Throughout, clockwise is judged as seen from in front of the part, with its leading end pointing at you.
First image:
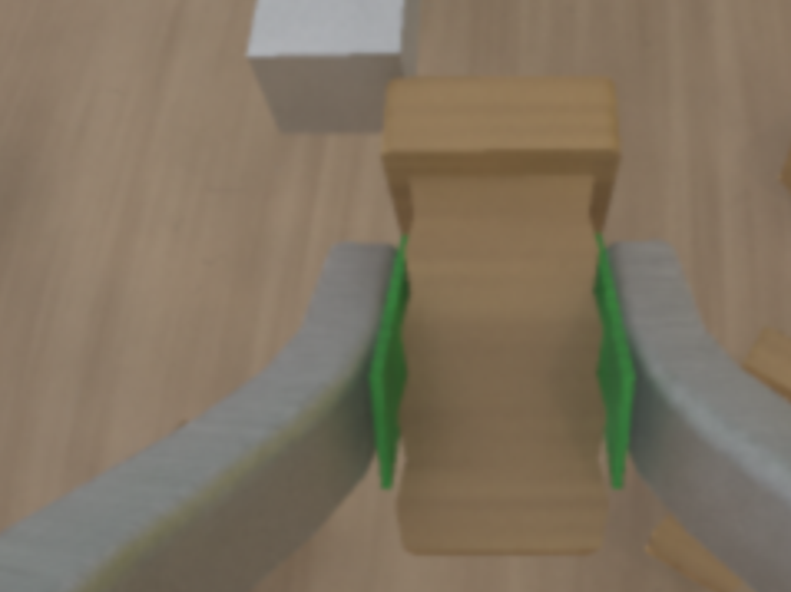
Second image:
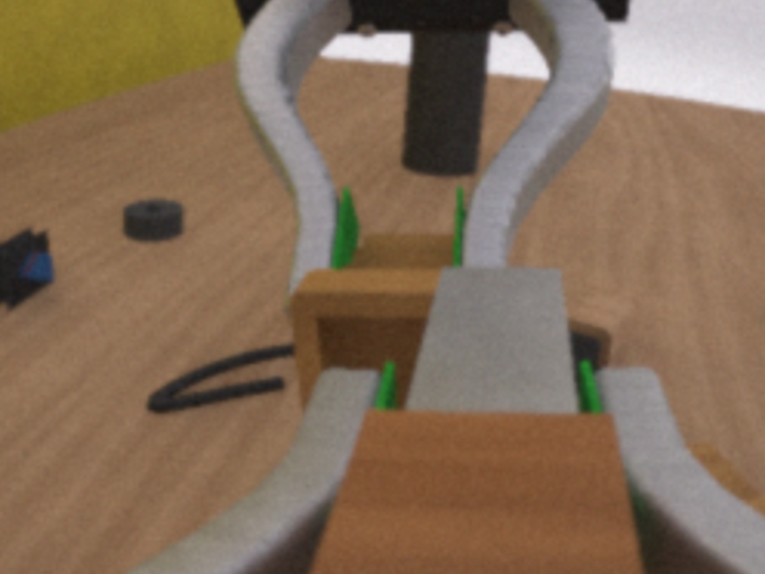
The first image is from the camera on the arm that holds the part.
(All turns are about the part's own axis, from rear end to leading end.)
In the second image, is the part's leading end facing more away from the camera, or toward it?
Toward
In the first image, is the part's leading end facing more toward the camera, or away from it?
Away
